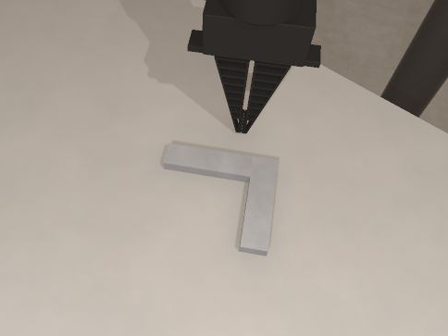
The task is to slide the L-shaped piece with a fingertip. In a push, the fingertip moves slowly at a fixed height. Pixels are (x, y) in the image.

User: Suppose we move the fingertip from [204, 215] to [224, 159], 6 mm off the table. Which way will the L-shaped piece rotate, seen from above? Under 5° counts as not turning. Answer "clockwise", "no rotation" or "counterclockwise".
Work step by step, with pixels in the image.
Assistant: In the image, it goes mostly up.
The center of mass is at [234, 183].
The push's line passes left of the center of mass.
Pushing up, left of the center of mass, turns it clockwise.
Answer: clockwise
